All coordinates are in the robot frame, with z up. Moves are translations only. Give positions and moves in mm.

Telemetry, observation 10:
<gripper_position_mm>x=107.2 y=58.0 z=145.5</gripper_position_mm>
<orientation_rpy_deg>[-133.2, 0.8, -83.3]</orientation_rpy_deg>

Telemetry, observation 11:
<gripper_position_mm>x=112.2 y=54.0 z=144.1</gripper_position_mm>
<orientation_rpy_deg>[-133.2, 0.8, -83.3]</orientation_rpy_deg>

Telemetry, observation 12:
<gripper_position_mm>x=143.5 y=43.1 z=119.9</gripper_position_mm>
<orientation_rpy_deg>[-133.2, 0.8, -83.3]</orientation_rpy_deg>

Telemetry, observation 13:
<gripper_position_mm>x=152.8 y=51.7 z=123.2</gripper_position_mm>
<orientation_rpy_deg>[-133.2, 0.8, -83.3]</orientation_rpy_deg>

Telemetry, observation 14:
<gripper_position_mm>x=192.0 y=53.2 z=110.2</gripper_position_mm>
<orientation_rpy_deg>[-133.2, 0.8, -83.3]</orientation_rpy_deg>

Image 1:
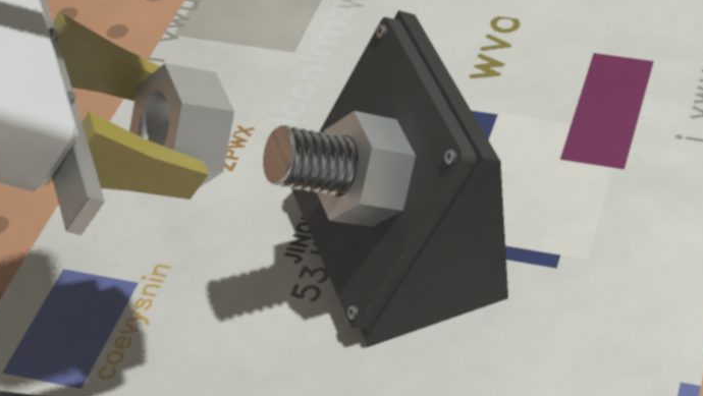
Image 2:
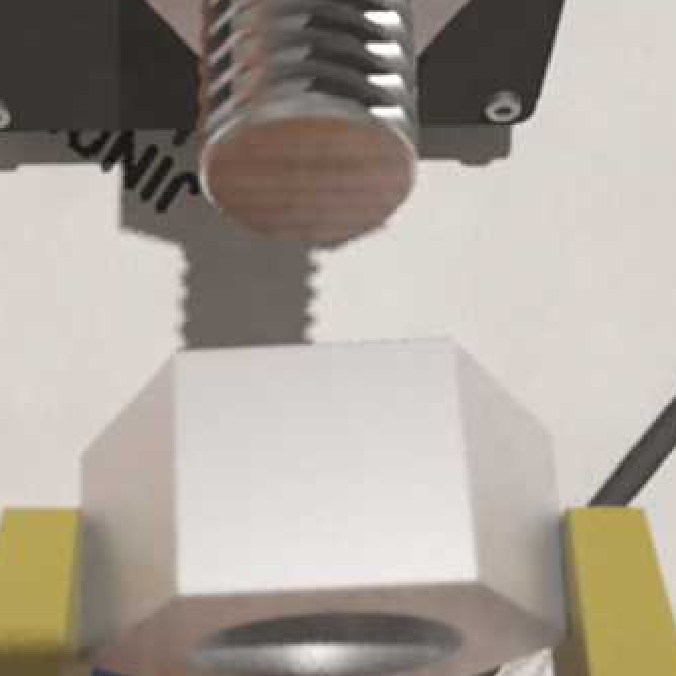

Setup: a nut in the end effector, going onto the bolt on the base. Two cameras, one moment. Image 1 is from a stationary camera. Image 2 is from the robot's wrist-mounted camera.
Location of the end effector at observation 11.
x=112.2 y=54.0 z=144.1
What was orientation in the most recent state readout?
[-133.2, 0.8, -83.3]
